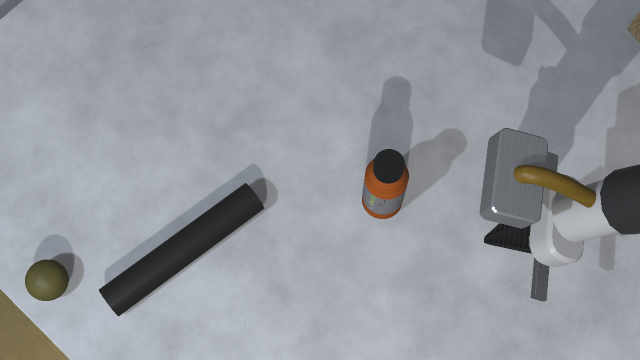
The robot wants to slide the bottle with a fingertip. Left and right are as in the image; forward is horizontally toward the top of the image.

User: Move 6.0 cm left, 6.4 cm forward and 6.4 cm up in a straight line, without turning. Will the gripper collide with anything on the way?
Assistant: No.
